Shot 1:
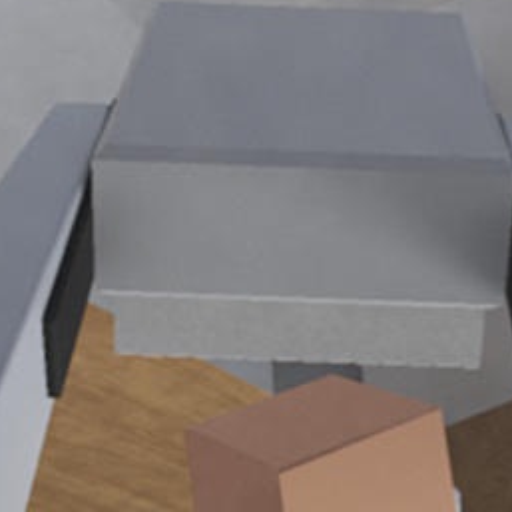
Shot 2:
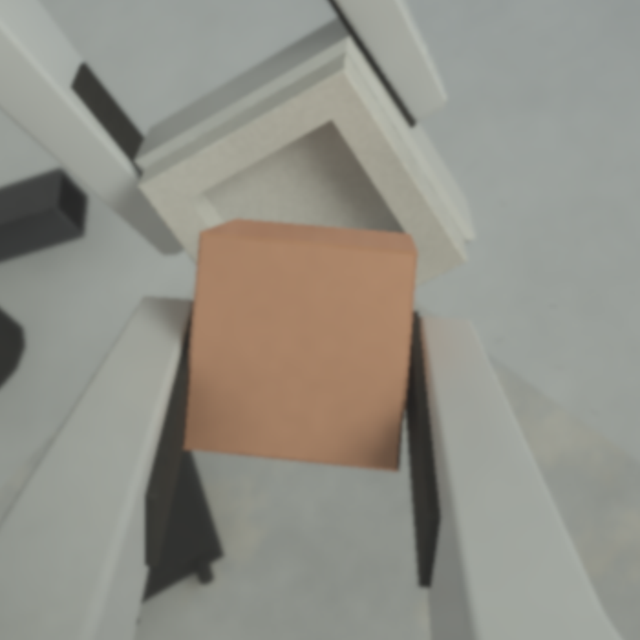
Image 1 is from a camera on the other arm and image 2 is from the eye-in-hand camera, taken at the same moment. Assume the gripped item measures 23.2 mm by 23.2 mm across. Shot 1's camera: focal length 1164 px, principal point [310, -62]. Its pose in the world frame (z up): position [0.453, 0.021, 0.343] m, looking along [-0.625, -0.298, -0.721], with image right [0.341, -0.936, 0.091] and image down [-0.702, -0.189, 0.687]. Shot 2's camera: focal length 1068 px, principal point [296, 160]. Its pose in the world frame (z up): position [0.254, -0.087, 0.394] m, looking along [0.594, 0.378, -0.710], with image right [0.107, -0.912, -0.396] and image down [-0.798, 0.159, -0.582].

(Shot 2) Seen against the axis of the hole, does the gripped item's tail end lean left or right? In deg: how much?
left, 4 deg

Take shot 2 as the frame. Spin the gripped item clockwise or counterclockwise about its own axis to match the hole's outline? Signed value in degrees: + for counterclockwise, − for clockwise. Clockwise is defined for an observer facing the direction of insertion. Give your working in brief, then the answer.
Across its leading end, its midline runs from [229, 305] to [403, 321]
Matched to the hole, that would run from [240, 356] to [391, 269]
So it's rolled about 35° clockwise
Answer: 35

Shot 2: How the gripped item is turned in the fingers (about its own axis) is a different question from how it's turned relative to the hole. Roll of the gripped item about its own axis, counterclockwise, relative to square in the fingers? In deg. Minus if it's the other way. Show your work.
Across its leading end, its midline runs from [229, 305] to [403, 321]
Square in the fingers, that would run from [229, 306] to [403, 320]
So it's rolled about 1° clockwise
Answer: -1

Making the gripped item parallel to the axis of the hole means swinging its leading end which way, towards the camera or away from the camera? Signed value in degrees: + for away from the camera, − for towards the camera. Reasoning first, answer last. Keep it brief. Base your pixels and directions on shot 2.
Leading end at [315, 313]
20 mm back along its center line: [304, 337]
If it were straight, that would be at [310, 406]
The difference has a component of 58.9 px towards the camera
At about 7.28 px/mm, that's 58.9 / 7.28 = 8.1 mm
Its tail end leans asin(8.1 / 20) = 24° that way, so its leading end points away from the camera
Answer: -24

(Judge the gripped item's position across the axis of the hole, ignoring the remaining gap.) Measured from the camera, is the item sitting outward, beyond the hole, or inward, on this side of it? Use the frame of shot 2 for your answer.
Outward
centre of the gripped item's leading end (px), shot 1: [308, 416]
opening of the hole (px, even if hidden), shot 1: [300, 259]
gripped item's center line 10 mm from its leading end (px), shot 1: [320, 499]
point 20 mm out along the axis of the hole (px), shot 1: [295, 403]
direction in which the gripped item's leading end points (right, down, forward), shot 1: [-0.15, -0.99, 0.07]
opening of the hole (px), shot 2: [304, 225]
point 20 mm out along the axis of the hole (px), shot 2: [298, 293]
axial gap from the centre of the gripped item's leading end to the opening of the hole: 23.5 mm
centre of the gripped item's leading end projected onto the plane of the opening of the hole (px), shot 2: [320, 230]
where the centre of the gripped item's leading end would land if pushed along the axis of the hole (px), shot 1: [315, 250]

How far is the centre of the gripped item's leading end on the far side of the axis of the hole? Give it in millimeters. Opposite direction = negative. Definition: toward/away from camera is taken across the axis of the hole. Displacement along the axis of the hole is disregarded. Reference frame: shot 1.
2.0

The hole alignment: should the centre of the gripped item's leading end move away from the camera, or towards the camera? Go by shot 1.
towards
